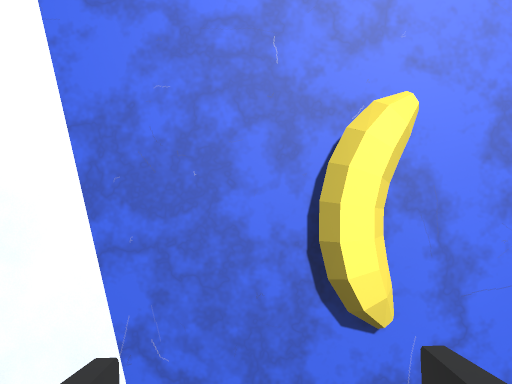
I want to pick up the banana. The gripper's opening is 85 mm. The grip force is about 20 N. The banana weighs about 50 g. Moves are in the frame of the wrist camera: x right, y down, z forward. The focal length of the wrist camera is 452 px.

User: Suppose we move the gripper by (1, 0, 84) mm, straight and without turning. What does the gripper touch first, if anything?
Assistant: The banana
